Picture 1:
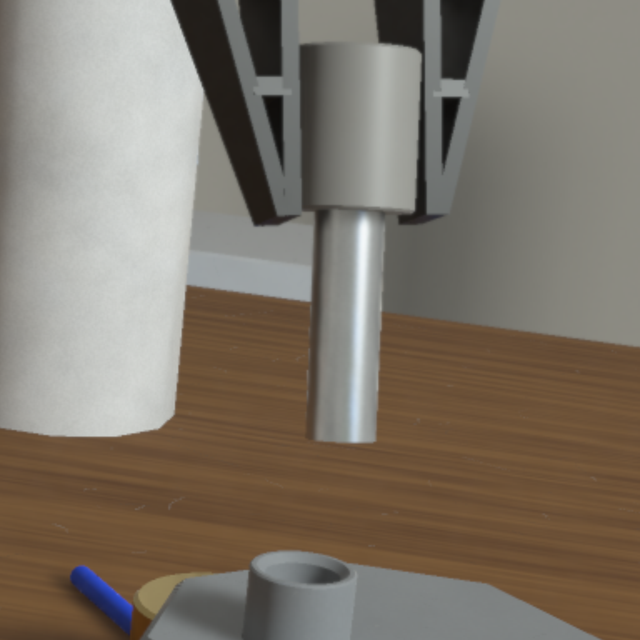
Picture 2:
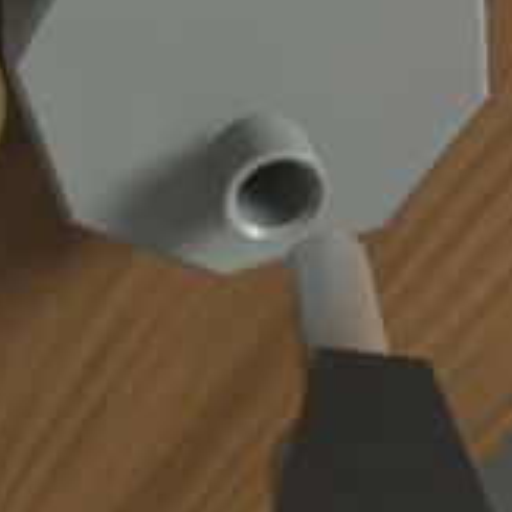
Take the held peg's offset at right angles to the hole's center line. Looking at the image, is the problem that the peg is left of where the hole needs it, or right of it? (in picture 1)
It's right of it.
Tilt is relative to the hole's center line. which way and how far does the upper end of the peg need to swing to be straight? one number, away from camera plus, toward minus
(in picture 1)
-11°
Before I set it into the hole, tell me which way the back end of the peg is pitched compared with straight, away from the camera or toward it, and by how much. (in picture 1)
Away from the camera by 11°
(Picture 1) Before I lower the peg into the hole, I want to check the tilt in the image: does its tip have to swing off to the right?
No
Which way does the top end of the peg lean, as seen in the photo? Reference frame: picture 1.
Left
